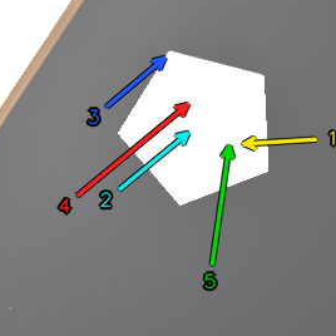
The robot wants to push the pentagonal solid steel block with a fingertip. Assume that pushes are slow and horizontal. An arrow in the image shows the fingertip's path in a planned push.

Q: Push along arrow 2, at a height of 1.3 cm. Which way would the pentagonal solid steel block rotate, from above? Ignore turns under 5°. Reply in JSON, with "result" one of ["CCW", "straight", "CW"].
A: {"result": "straight"}
